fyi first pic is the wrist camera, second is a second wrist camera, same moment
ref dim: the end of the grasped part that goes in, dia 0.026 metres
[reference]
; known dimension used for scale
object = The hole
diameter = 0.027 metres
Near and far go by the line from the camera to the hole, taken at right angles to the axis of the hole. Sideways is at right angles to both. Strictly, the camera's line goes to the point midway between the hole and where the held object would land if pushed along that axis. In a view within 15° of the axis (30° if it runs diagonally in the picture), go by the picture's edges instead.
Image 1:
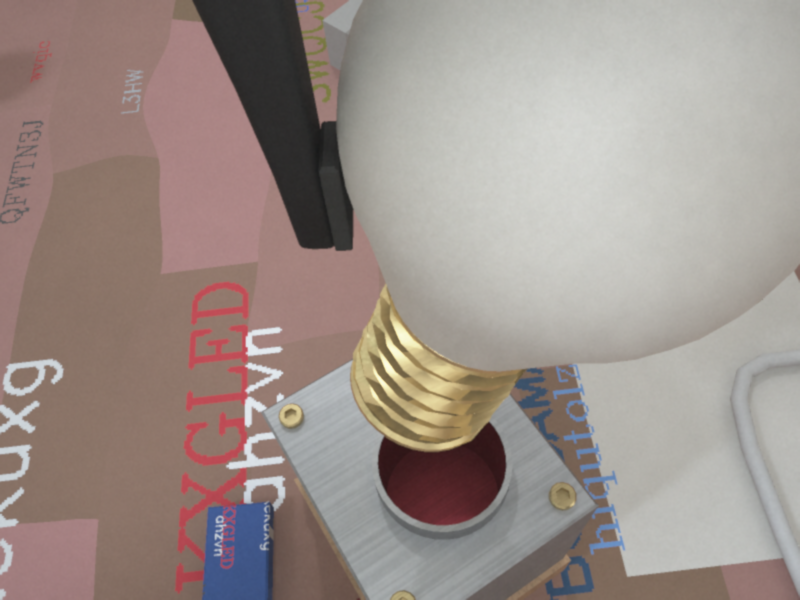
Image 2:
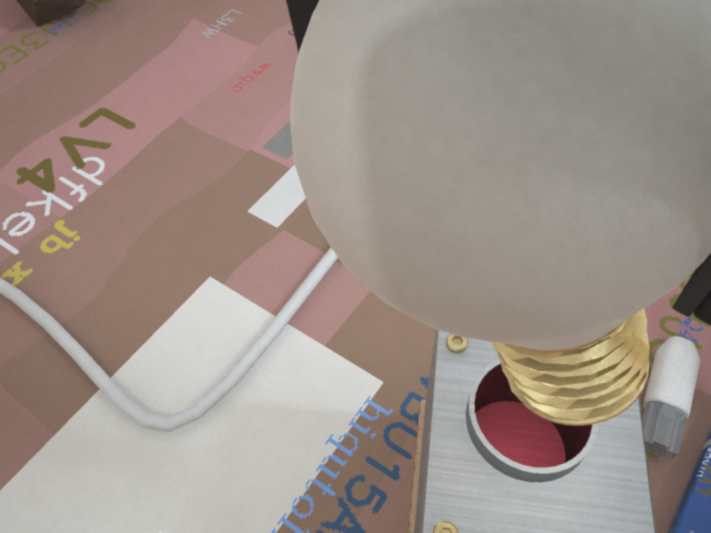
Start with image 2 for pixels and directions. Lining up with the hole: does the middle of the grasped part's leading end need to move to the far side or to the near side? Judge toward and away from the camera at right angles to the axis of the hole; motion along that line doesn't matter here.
far side
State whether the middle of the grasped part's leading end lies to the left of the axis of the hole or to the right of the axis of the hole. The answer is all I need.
right
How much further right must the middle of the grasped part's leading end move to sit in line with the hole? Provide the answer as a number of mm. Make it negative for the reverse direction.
-4
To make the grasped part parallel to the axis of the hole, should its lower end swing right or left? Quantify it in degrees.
21.0° left
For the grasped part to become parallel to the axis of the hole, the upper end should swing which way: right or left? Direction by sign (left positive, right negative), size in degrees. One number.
-21.0
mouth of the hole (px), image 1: [441, 460]
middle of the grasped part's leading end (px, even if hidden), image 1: [418, 387]
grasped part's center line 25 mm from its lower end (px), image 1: [471, 300]
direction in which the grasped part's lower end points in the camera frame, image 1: [-0.29, 0.61, 0.74]
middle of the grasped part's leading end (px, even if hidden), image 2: [576, 366]
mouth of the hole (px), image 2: [532, 410]
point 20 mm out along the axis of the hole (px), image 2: [551, 371]
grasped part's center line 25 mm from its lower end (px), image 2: [554, 285]
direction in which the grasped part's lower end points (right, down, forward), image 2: [0.38, 0.63, 0.68]
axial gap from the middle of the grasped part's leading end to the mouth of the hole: 31 mm
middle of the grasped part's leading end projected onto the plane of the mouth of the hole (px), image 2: [541, 428]
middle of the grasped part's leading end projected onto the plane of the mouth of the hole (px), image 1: [423, 449]
